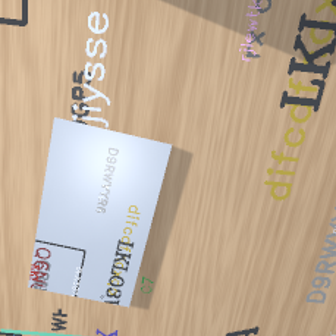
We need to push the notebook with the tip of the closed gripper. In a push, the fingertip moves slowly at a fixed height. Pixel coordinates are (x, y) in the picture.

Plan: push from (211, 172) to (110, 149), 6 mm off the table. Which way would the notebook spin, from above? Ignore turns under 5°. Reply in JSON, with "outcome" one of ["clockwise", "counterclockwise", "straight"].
{"outcome": "counterclockwise"}
